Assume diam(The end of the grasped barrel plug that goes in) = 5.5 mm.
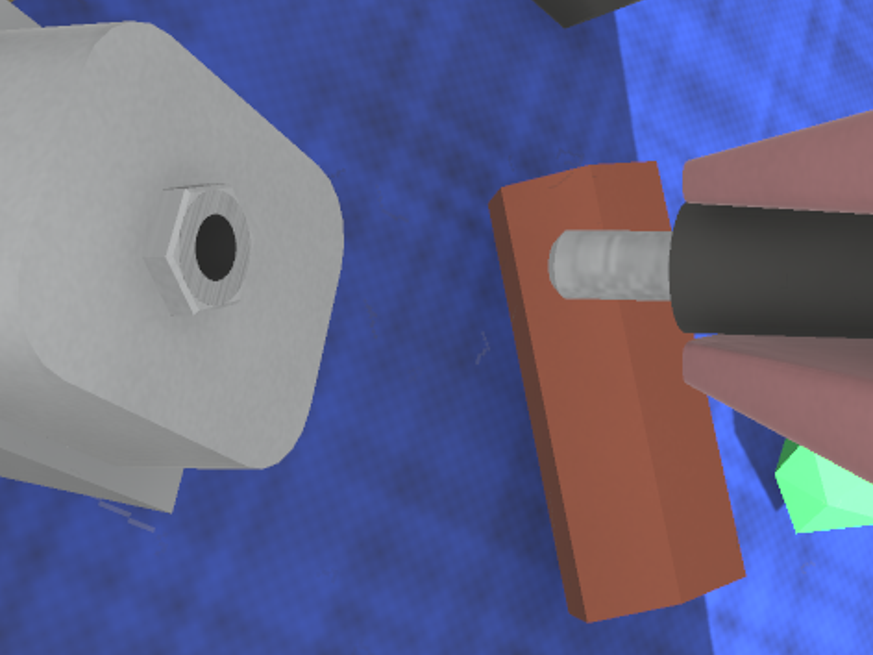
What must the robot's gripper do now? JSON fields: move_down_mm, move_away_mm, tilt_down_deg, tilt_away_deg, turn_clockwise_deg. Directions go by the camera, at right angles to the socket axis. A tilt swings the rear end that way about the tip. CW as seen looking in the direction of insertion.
{"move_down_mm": -2.3, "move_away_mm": 10.0, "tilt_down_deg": -3, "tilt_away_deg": 0, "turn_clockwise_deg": 0}

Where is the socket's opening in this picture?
(215, 247)

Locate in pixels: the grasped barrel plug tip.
(557, 263)

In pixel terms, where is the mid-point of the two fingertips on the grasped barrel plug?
(736, 265)

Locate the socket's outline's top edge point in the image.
(215, 214)

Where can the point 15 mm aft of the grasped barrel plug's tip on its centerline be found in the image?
(737, 267)

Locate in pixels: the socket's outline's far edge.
(236, 247)

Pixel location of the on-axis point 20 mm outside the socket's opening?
(411, 241)

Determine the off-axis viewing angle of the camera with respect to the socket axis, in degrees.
55

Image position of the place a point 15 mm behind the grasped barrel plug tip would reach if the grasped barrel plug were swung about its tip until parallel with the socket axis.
(737, 259)

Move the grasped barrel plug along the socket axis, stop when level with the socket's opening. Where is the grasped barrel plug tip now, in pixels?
(144, 274)
